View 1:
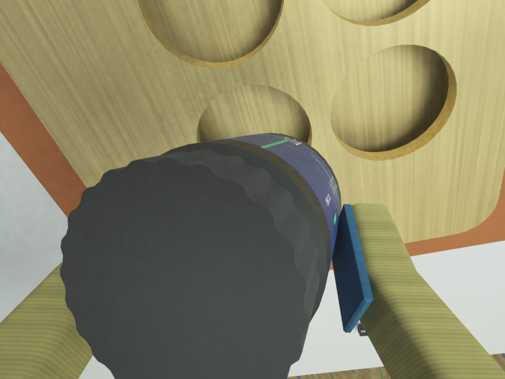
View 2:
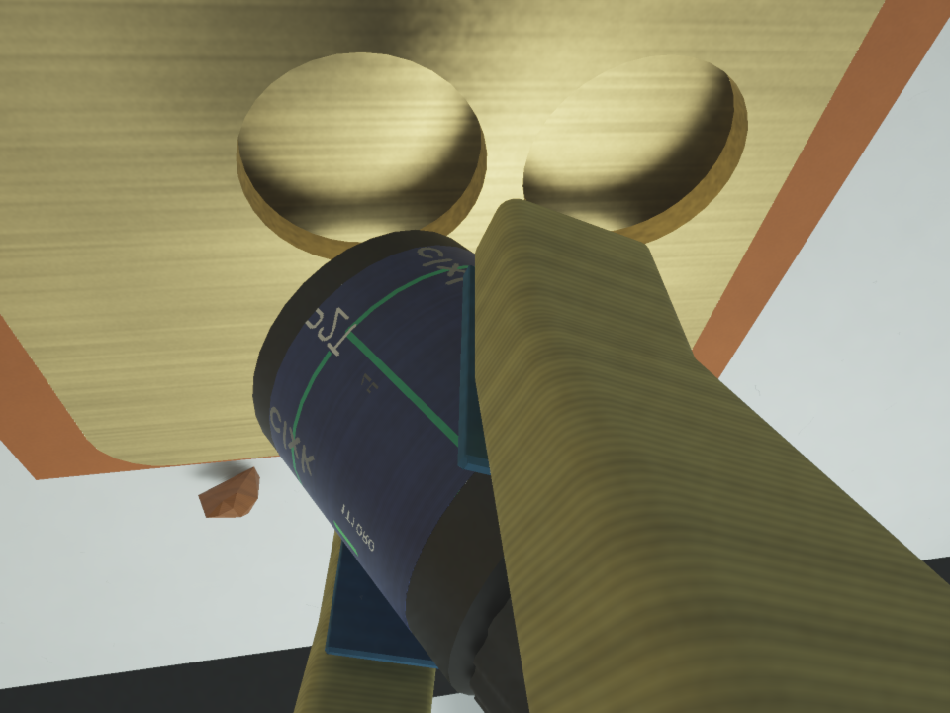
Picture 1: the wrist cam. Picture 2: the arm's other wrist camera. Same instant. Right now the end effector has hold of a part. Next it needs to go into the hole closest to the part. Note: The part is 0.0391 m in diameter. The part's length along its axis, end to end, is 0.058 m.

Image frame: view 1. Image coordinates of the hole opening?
(254, 141)
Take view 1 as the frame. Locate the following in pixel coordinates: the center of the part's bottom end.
(272, 201)
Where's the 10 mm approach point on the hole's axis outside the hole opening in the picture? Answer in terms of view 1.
(254, 155)
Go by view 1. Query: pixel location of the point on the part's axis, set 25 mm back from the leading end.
(245, 225)
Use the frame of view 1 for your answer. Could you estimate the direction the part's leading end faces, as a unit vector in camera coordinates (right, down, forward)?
[0.29, -0.19, 0.94]
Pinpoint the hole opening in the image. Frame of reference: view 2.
(366, 173)
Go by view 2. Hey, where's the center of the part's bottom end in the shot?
(375, 347)
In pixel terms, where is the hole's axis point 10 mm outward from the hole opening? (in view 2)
(370, 210)
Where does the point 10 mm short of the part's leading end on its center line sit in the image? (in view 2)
(414, 385)
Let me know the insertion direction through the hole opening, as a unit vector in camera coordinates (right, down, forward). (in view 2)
[-0.17, -0.78, 0.60]
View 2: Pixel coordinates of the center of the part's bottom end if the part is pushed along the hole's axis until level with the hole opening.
(359, 195)
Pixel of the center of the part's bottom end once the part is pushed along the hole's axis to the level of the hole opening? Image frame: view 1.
(267, 141)
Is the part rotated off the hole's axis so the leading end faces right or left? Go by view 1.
right
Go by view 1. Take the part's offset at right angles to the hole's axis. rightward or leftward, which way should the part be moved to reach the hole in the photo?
leftward
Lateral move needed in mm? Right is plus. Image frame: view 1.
-5 mm
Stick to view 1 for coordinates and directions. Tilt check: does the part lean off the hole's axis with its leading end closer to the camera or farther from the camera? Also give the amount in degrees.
26° farther
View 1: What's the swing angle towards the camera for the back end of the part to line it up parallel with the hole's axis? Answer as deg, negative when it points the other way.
-26
